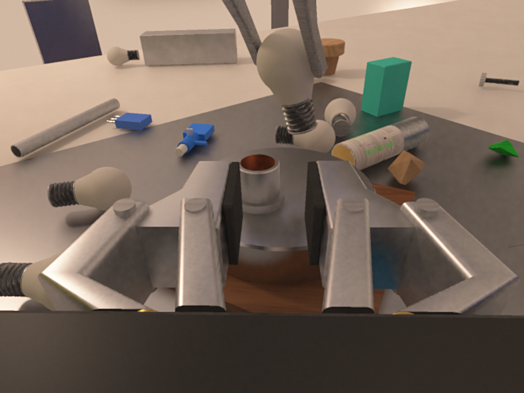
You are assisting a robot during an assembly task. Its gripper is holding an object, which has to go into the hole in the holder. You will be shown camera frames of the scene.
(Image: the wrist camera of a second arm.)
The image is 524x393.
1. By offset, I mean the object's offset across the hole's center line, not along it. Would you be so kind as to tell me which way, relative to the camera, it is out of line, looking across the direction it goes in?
Away from the camera
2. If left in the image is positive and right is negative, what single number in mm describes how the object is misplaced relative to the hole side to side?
-16.9 mm
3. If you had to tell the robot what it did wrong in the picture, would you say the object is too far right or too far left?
I'd say it's too far right.
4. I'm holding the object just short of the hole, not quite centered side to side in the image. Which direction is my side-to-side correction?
Leftward.
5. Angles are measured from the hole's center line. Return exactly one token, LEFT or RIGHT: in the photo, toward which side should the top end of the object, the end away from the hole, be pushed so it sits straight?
RIGHT
